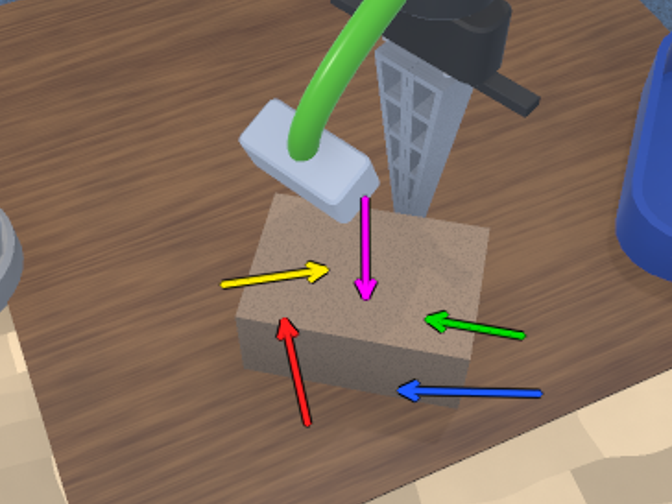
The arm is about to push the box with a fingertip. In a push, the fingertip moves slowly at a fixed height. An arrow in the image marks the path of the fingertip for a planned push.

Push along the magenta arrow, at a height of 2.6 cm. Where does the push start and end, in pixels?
From (365, 198) to (365, 296)

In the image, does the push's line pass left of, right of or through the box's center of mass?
Through it

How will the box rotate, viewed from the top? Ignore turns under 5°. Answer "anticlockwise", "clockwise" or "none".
none
